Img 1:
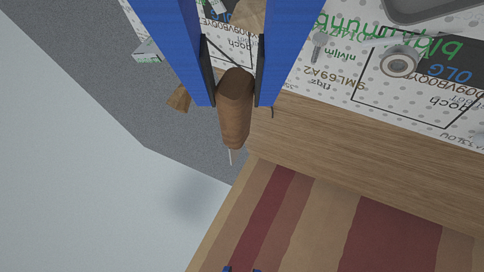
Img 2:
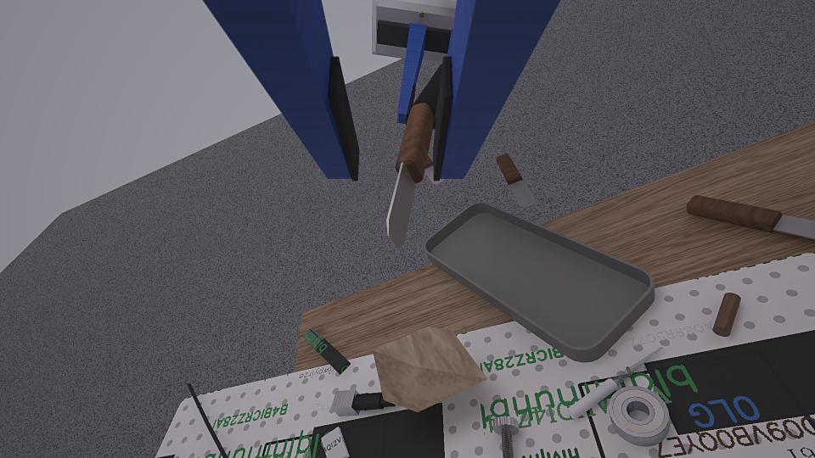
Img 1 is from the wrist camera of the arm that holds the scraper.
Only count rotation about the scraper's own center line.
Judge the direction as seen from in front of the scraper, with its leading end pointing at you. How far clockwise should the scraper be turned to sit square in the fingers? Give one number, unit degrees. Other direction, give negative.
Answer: 28

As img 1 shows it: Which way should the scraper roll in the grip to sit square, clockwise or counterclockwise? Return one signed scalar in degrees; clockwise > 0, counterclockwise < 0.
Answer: -28

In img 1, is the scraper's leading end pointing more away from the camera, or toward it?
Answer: away

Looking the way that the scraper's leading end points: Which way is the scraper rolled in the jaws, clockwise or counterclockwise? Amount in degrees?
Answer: 28 deg clockwise

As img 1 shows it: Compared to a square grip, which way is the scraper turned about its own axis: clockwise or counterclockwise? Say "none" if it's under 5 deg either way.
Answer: clockwise
